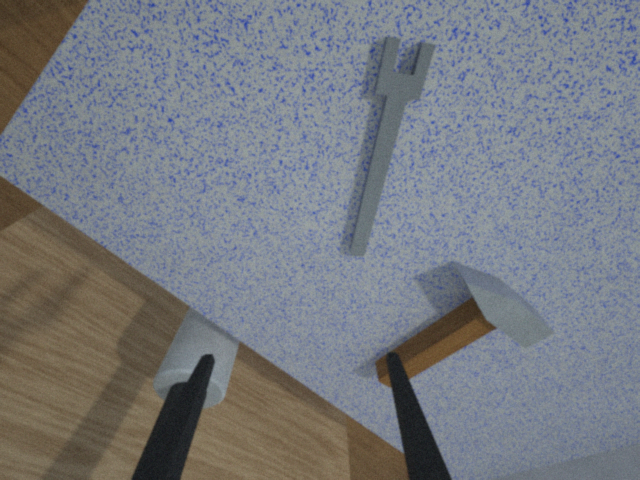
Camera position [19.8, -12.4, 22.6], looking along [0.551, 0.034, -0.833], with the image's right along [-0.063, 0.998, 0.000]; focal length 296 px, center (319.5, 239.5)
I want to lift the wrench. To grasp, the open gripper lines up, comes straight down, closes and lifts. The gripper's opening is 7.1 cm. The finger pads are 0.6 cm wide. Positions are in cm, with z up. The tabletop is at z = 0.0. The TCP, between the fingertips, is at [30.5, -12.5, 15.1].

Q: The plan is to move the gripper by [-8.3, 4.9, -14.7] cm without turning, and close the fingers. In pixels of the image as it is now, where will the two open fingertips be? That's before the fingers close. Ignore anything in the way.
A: [335, 93] and [440, 91]

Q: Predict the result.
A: It's held firmly, and lifts cleanly.

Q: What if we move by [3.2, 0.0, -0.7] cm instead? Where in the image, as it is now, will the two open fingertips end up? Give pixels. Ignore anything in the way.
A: [226, 385] and [372, 383]

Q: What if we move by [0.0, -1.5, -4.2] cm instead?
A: [209, 286] and [343, 284]

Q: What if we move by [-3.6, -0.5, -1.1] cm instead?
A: [195, 272] and [385, 270]

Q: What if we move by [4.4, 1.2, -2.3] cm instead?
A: [257, 369] and [384, 368]
